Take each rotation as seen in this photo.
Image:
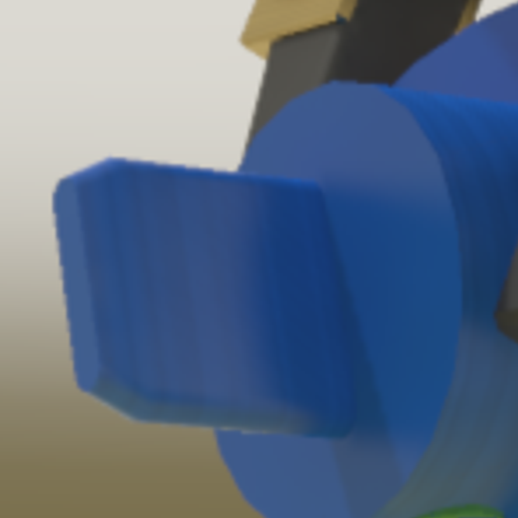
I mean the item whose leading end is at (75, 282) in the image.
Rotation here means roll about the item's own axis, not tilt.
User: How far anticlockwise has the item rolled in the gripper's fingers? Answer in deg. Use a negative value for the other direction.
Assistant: 15
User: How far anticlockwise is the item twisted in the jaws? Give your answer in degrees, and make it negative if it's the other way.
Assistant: 15
